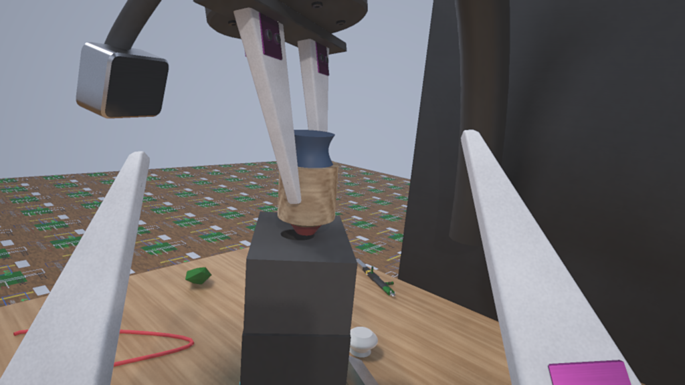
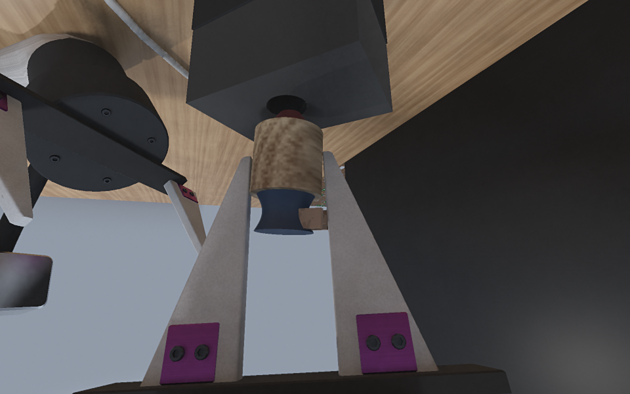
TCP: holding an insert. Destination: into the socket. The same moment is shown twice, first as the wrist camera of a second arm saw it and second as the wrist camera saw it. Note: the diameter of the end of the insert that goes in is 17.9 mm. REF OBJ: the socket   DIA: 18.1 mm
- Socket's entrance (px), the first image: (297, 234)
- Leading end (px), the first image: (305, 231)
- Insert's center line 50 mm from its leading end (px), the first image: (310, 140)
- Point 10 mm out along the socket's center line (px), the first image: (298, 216)
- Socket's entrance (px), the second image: (287, 106)
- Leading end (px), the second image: (290, 115)
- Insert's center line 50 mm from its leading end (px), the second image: (284, 223)
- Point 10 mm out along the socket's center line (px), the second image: (287, 127)
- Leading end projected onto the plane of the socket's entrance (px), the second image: (290, 111)
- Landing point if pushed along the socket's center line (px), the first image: (305, 235)
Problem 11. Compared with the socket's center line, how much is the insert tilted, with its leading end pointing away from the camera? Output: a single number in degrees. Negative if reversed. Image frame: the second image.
0
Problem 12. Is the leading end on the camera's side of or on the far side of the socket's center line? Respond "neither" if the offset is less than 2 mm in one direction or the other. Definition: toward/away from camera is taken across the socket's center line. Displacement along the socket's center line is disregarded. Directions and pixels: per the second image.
Far side
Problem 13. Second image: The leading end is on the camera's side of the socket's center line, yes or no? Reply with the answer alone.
No
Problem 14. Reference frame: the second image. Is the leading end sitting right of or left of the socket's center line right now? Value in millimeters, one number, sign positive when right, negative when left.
+1.4
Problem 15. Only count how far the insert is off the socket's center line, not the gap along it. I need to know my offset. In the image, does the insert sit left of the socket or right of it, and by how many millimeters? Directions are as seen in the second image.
Right of it, 1.4 mm
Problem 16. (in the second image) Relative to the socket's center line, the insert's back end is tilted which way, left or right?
Left
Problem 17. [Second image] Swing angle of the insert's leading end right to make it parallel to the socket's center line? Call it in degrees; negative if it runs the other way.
-3
